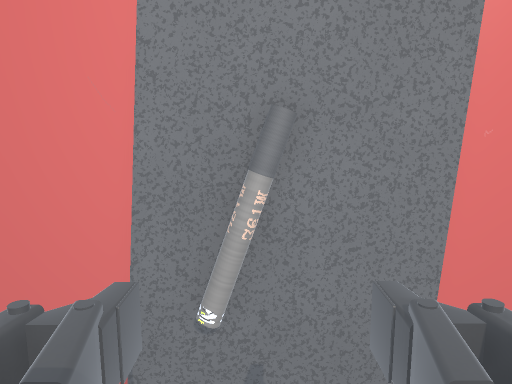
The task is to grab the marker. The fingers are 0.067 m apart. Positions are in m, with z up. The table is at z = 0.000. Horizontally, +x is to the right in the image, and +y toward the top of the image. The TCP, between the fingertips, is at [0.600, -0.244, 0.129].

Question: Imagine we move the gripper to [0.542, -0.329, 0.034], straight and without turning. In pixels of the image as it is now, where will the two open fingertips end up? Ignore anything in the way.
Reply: [96, 374] and [212, 373]

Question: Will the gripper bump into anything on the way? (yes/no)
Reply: no
